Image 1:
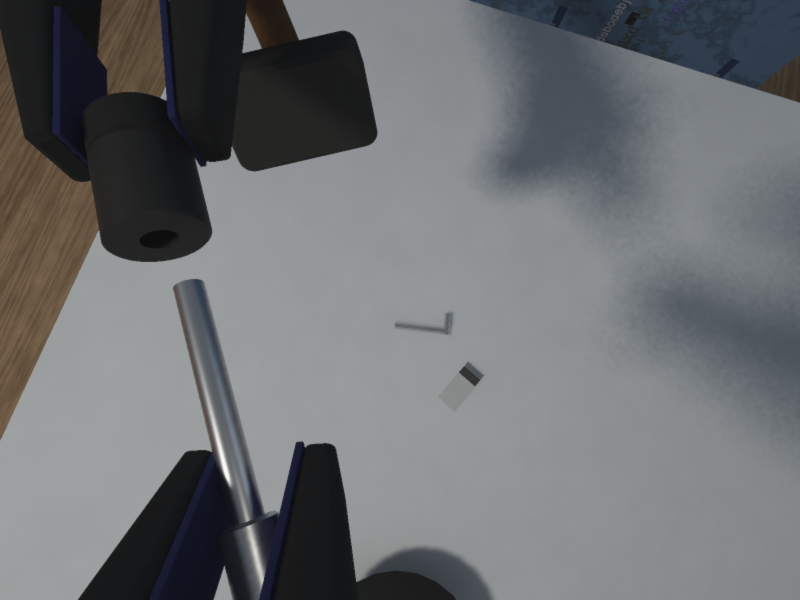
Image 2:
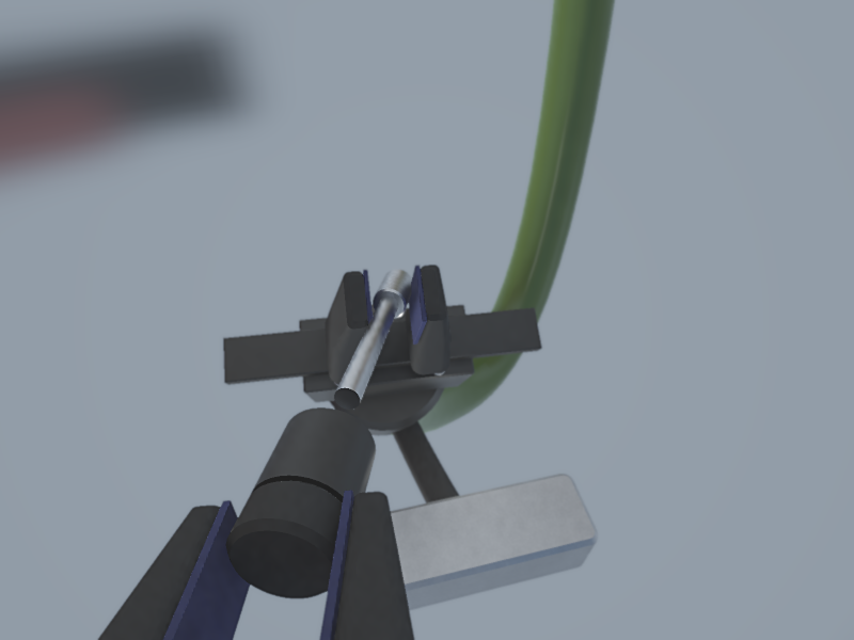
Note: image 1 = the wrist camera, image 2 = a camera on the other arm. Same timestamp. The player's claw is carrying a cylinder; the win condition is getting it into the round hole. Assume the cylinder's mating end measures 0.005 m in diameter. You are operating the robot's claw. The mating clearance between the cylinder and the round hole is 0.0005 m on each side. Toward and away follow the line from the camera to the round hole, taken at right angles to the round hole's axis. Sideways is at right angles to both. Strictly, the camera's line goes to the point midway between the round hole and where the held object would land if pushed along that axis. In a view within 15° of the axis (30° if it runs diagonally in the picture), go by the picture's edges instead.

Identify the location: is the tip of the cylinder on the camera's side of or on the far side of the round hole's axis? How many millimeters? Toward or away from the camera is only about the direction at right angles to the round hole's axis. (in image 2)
4 mm to the camera's side
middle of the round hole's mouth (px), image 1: [159, 239]
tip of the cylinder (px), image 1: [189, 285]
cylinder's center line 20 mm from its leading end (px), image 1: [217, 399]
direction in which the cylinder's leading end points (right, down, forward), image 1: [-0.35, -0.90, 0.28]
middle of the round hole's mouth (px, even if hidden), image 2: [330, 442]
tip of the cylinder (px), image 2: [347, 398]
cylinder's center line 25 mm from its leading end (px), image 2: [377, 331]
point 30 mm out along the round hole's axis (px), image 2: [366, 351]
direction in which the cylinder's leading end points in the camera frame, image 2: [-0.14, 0.48, -0.87]
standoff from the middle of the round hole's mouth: 8 mm
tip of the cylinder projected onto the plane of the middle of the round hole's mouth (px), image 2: [336, 426]
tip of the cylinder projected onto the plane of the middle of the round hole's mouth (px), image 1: [180, 245]
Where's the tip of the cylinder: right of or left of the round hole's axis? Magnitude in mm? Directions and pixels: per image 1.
3 mm right
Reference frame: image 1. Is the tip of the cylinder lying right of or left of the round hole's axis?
right
